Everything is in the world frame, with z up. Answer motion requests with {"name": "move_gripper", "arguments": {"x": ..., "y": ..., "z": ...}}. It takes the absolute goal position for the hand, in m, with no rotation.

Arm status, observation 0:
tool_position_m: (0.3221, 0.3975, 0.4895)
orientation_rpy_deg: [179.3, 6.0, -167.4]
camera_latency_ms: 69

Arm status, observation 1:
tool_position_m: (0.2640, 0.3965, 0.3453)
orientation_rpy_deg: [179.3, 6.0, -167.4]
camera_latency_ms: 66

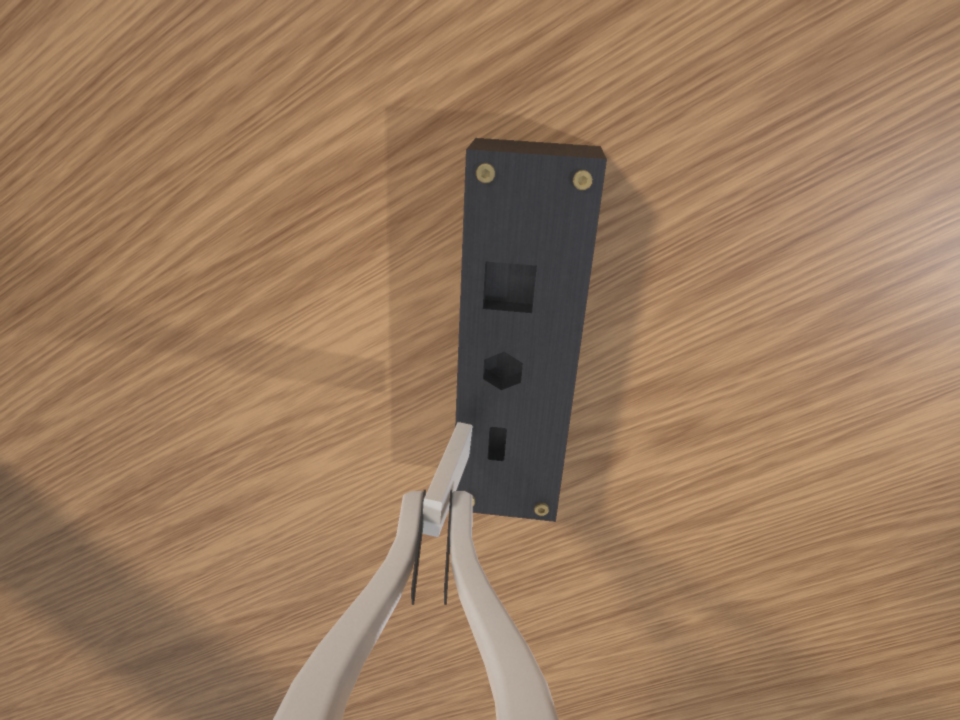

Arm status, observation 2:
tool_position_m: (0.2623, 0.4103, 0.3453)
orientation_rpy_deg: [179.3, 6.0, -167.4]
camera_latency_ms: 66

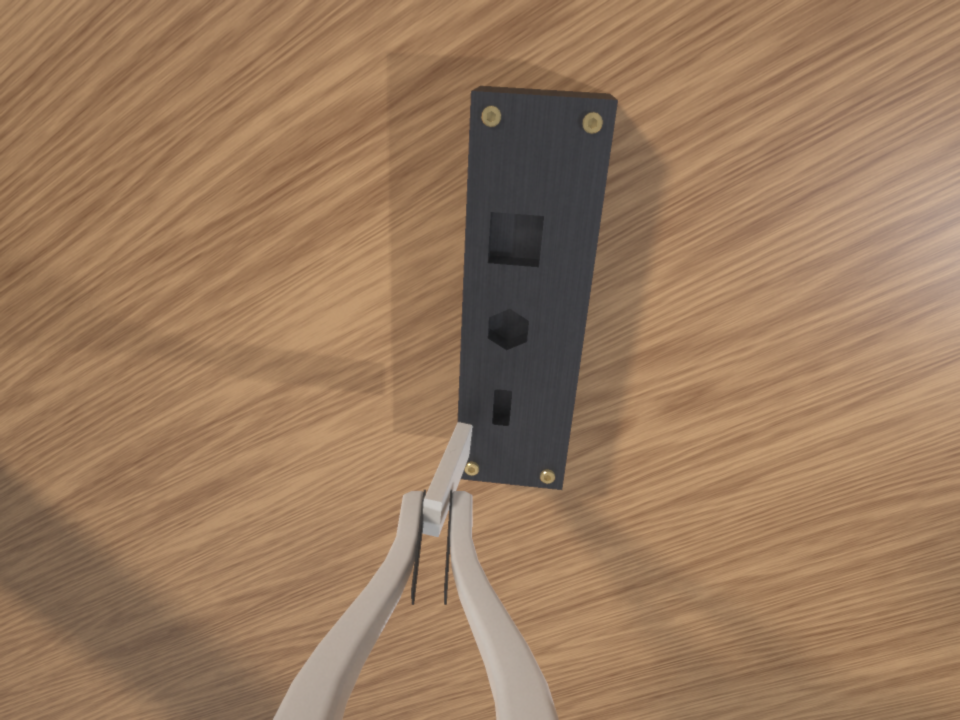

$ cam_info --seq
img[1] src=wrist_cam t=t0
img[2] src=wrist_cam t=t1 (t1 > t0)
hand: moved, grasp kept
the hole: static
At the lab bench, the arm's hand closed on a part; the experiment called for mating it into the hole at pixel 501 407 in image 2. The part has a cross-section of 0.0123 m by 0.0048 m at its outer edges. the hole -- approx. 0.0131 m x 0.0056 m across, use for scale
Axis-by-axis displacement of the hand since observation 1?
(-0.0017, 0.0138, 0.0000)

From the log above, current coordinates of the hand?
(0.2623, 0.4103, 0.3453)

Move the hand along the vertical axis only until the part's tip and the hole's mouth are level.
{"name": "move_gripper", "arguments": {"x": 0.2623, "y": 0.4103, "z": 0.3390}}

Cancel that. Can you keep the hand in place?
{"name": "move_gripper", "arguments": {"x": 0.2623, "y": 0.4103, "z": 0.3453}}

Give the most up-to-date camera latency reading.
66 ms
